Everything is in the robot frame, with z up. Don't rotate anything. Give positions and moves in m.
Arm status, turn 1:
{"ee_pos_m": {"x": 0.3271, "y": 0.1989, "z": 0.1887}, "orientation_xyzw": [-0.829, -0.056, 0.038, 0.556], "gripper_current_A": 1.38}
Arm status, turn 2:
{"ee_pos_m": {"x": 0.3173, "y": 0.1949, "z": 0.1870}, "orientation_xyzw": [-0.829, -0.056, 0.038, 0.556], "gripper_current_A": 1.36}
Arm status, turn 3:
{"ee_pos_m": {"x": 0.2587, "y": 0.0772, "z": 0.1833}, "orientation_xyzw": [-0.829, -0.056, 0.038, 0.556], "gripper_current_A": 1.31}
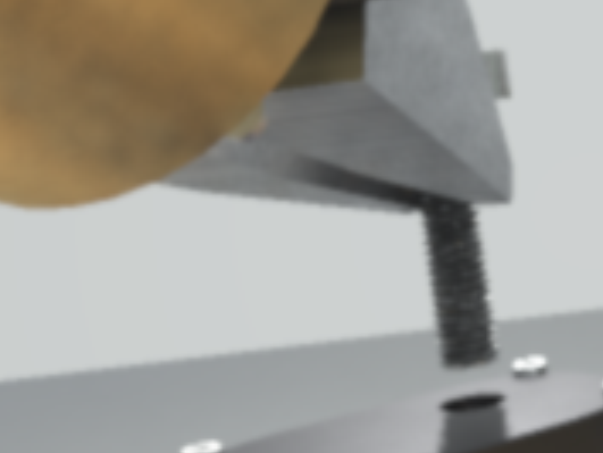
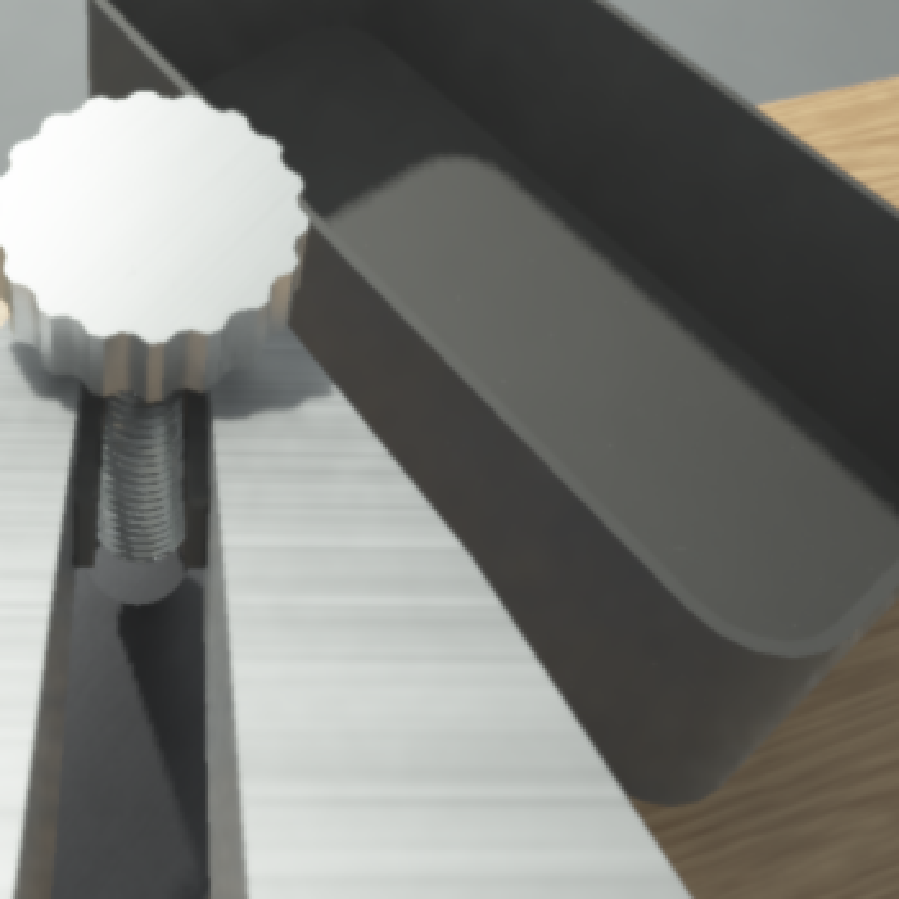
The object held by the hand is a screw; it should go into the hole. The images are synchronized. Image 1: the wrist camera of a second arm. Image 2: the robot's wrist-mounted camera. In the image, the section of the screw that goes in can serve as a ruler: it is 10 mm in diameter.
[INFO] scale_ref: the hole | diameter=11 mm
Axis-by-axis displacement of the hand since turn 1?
{"x": -0.0684, "y": -0.1217, "z": -0.0054}
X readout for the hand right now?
0.2587
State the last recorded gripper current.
1.31 A
